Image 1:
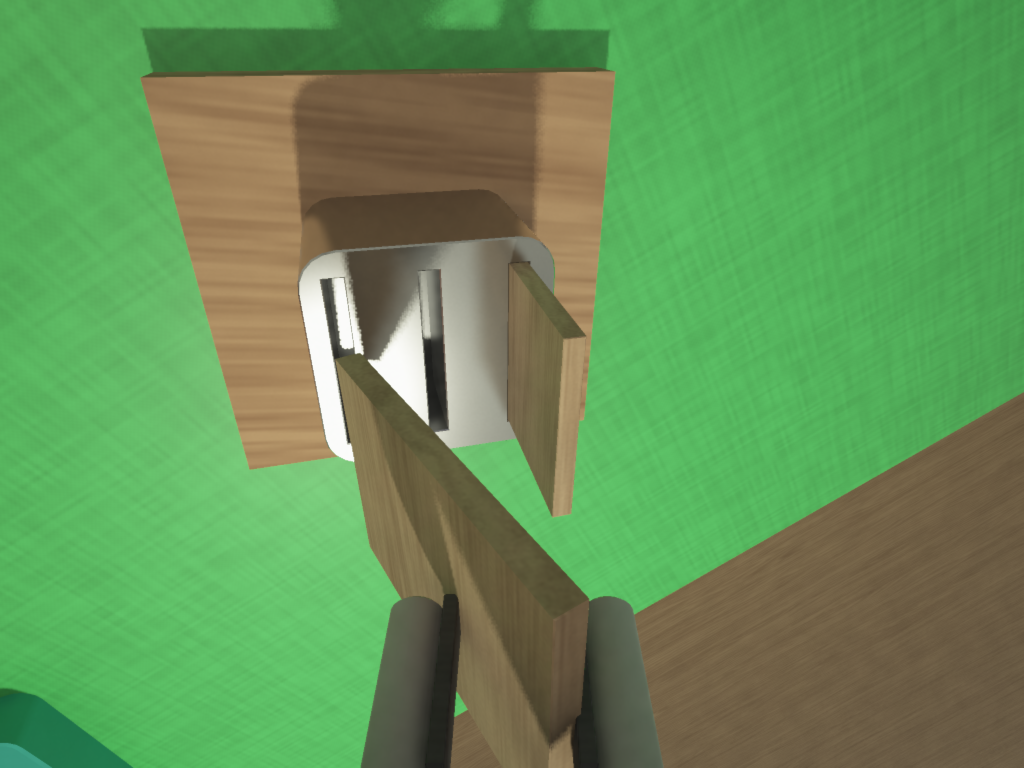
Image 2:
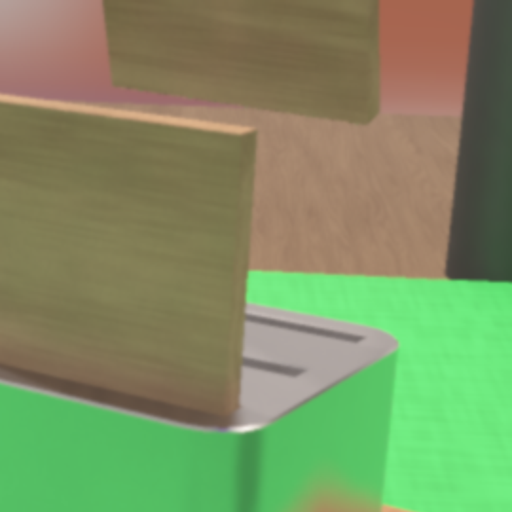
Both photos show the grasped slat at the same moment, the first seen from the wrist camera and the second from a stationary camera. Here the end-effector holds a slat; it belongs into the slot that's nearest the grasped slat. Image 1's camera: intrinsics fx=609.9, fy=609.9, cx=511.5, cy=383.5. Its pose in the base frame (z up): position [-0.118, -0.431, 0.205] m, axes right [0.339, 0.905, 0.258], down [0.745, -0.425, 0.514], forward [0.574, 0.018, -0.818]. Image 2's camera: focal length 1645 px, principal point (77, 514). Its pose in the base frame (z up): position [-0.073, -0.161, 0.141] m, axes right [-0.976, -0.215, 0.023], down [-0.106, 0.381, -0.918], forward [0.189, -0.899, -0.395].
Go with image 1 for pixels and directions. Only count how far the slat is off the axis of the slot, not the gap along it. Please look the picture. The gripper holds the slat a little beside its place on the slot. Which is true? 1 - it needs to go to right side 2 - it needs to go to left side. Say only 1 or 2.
2
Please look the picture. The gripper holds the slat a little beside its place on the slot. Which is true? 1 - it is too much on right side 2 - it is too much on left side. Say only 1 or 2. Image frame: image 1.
1
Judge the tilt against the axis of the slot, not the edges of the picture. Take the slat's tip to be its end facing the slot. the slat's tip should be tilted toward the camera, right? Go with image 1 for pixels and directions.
yes
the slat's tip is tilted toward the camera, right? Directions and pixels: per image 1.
no
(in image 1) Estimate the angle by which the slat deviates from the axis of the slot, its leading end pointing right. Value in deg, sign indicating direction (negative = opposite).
-17.7
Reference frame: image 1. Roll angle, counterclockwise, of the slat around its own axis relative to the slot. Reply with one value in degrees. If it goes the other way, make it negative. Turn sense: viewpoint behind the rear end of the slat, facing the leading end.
+0.9
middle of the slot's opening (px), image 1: (345, 367)
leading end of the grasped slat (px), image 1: (364, 457)
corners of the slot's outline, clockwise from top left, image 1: (321, 280), (343, 278), (366, 441), (348, 444)
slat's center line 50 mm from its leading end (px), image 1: (475, 612)
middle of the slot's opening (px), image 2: (237, 313)
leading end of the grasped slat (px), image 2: (241, 99)
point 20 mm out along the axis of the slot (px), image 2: (243, 211)
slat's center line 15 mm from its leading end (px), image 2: (236, 20)
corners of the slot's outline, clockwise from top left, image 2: (114, 294), (129, 288), (367, 335), (355, 342)
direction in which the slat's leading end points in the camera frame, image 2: [0.12, 0.77, 0.63]
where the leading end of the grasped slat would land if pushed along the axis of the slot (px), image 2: (228, 316)
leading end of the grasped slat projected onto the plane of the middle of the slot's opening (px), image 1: (356, 367)
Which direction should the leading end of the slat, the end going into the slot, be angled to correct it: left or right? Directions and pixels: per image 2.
left
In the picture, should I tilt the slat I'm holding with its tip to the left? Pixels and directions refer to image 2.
Yes
